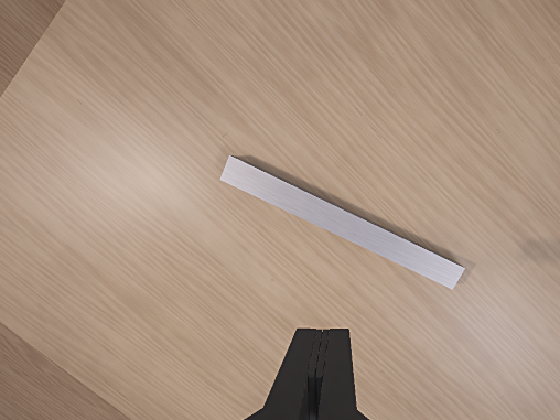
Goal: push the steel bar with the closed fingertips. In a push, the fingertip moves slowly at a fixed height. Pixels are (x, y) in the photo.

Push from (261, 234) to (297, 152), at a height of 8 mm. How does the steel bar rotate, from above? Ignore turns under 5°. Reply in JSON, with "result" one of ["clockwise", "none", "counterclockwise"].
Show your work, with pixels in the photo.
In the photo, it goes mostly up.
The center of mass is at (345, 223).
The push's line passes left of the center of mass.
Pushing up, left of the center of mass, turns it clockwise.
Answer: {"result": "clockwise"}
